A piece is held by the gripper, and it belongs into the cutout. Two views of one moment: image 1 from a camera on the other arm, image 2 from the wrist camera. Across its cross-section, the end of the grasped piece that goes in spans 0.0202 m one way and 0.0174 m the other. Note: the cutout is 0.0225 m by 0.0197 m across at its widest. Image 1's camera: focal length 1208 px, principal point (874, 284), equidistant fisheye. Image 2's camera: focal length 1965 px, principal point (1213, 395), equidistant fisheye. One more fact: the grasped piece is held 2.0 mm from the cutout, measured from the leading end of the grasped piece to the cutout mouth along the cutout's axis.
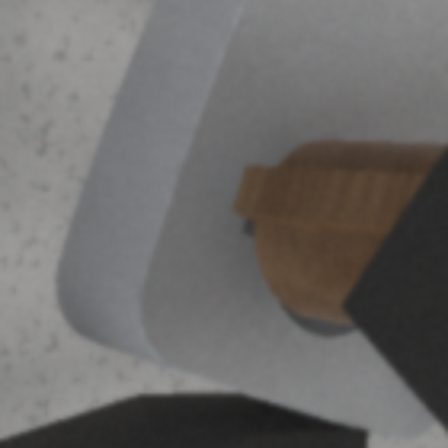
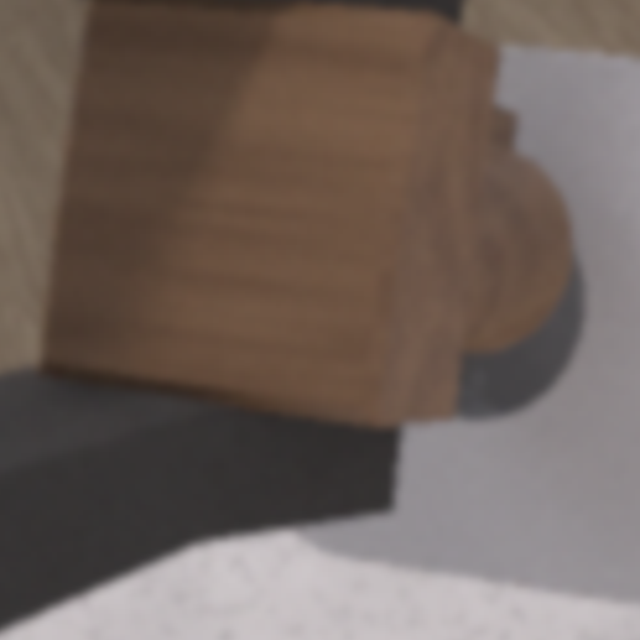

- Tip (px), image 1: (322, 228)
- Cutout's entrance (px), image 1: (341, 241)
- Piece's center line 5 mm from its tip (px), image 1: (356, 232)
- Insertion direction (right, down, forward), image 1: [-0.91, -0.13, 0.39]
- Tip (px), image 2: (475, 247)
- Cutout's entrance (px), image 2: (477, 303)
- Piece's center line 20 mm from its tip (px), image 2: (388, 230)
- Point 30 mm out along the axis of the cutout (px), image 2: (325, 287)
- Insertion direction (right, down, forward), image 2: [0.00, -0.01, 1.00]
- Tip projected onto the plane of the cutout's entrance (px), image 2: (483, 249)
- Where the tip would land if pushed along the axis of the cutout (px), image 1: (310, 226)
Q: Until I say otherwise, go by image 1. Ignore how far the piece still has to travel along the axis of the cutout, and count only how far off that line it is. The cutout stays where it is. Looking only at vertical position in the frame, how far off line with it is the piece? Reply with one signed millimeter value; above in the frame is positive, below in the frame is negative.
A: +0.9 mm
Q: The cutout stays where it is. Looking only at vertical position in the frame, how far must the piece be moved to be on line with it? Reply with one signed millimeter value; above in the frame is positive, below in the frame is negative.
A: -0.9 mm
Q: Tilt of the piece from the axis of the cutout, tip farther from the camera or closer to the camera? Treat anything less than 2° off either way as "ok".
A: ok
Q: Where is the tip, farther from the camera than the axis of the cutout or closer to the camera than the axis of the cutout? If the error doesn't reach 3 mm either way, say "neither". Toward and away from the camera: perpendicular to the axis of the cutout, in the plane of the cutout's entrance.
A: Closer
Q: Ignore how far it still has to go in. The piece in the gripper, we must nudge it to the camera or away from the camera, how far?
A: Away from the camera, 4.5 mm.
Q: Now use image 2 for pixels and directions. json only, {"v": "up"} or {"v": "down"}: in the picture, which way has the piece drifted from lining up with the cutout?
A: {"v": "up"}
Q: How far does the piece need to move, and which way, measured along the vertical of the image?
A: 4.6 mm toward the bottom
